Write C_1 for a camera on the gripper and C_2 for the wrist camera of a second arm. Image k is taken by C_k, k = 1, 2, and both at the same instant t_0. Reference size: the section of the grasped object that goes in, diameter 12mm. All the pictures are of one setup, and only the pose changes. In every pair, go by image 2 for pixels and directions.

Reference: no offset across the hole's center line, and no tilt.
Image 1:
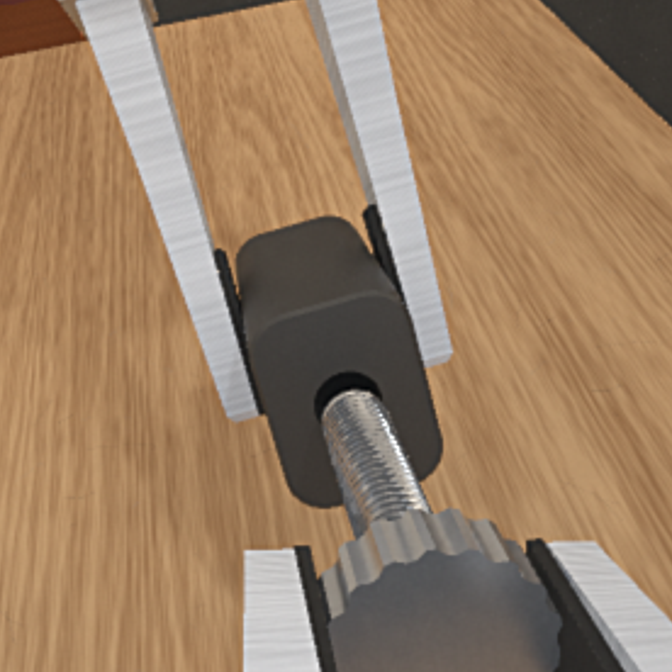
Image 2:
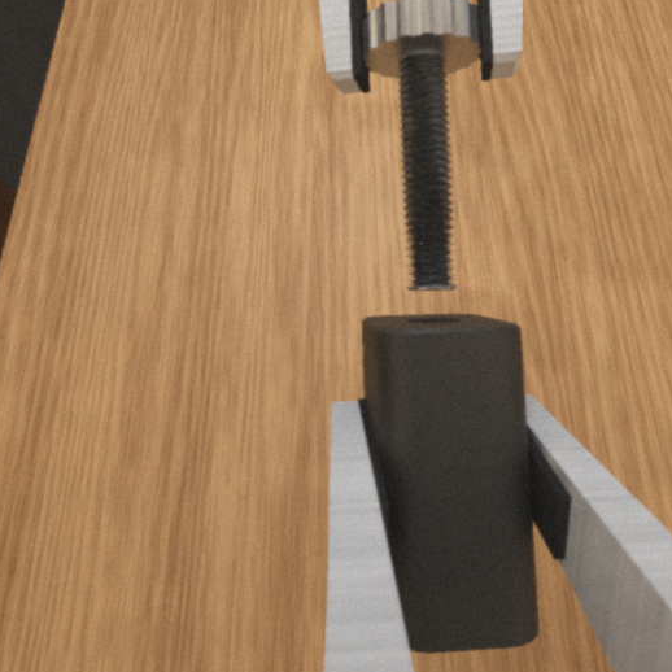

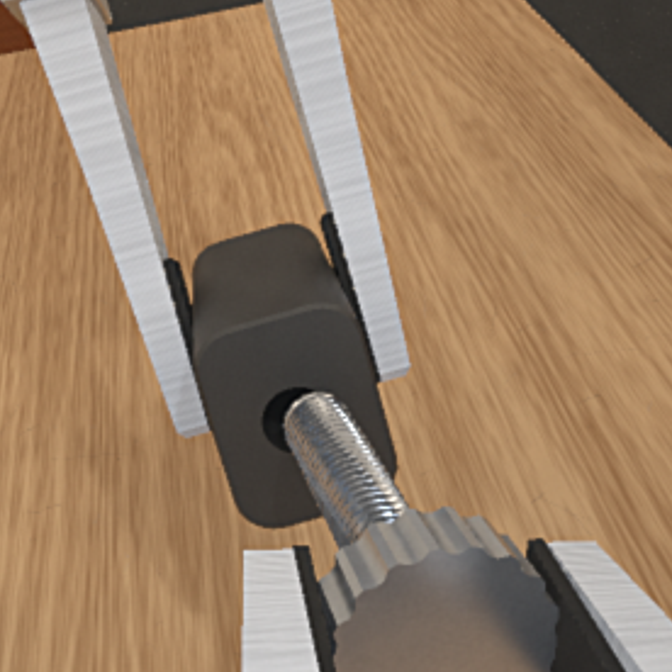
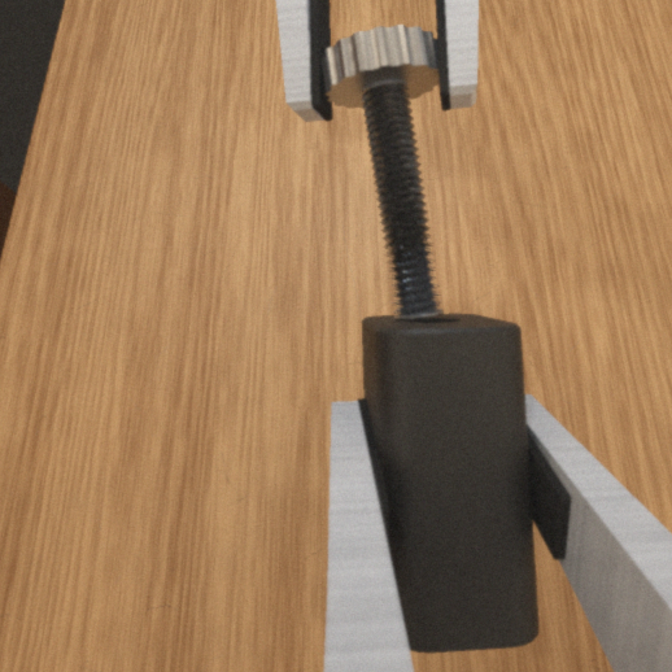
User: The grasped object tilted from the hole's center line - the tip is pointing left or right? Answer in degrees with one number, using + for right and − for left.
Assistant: 6
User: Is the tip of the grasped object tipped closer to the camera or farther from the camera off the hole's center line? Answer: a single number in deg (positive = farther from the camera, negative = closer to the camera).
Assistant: 0
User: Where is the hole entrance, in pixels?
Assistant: (433, 320)
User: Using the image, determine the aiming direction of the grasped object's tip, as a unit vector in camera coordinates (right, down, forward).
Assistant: [0.14, 0.98, -0.13]

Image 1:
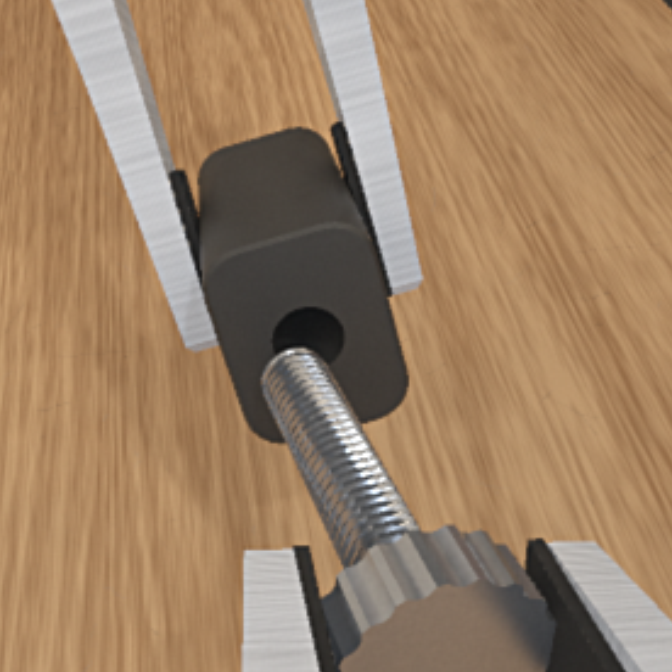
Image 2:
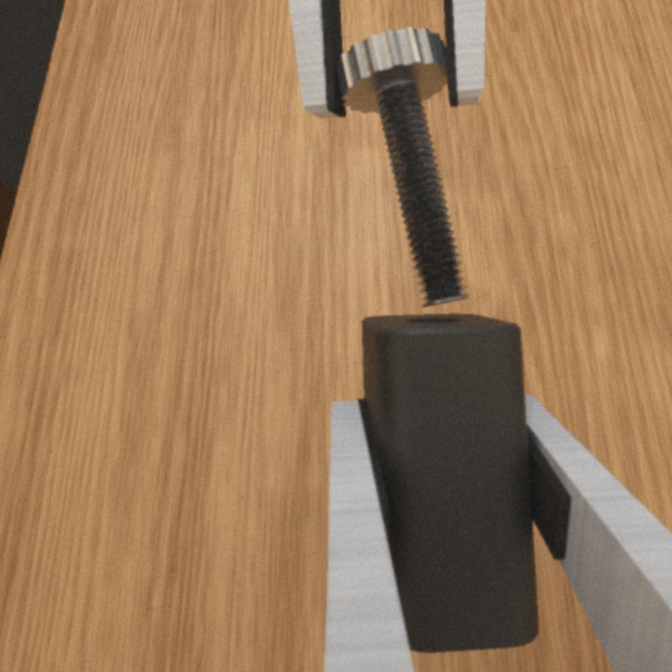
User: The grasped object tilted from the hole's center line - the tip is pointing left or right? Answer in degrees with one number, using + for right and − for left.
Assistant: 10
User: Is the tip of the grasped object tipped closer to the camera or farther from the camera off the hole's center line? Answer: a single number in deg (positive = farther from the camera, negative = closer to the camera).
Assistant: -4
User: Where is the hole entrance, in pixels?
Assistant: (433, 320)
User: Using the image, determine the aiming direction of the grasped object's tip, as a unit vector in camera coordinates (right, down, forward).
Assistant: [0.19, 0.96, -0.21]
